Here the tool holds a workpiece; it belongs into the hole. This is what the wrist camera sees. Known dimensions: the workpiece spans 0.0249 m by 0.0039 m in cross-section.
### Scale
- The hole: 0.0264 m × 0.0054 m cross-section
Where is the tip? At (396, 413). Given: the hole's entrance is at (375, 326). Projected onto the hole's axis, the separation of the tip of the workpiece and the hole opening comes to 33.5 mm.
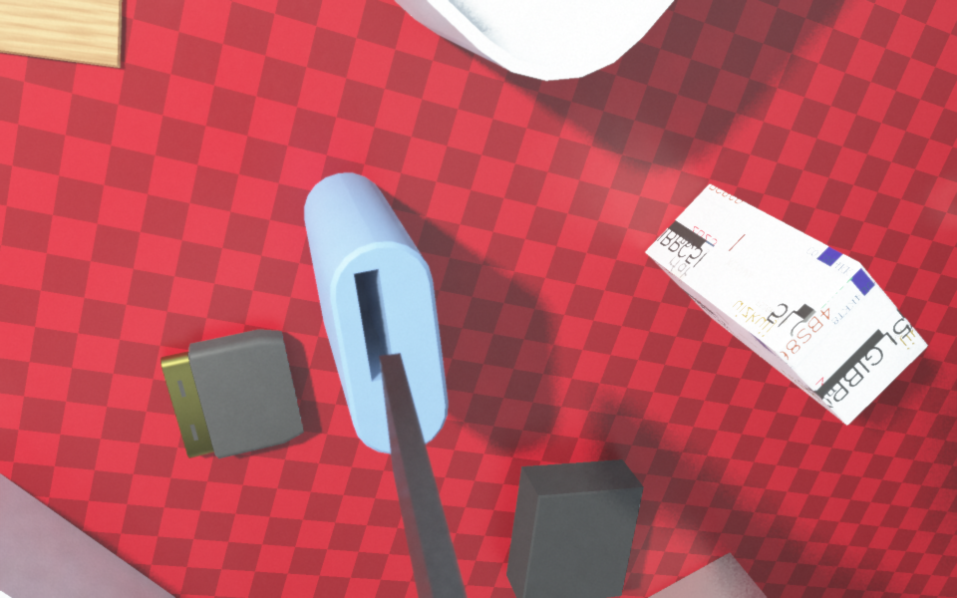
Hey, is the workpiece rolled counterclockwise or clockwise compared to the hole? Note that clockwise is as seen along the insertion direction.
Clockwise

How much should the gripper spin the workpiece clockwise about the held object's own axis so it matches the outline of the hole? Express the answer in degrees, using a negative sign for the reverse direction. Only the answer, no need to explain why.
-2

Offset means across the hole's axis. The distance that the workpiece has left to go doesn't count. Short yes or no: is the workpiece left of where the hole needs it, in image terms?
Yes

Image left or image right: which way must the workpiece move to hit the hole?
Image right

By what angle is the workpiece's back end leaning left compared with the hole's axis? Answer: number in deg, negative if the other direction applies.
4

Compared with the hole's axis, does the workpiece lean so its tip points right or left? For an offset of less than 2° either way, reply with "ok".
Right

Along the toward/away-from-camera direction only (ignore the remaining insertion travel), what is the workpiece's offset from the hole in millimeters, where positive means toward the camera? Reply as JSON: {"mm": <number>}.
{"mm": -1.6}

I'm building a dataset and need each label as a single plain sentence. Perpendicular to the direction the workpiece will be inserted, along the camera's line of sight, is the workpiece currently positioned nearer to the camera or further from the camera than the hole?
It is positioned further from the camera.

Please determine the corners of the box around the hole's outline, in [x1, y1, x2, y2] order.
[353, 268, 395, 381]

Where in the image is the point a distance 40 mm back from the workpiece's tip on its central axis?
(429, 555)

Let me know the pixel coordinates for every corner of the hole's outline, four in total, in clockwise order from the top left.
(353, 273), (378, 268), (395, 376), (371, 381)

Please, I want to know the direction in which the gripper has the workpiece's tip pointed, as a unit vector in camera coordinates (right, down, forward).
[-0.20, -0.39, 0.90]

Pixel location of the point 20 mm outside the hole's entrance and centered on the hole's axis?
(392, 368)

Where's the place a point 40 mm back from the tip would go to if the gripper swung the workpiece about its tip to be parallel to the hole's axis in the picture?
(449, 551)
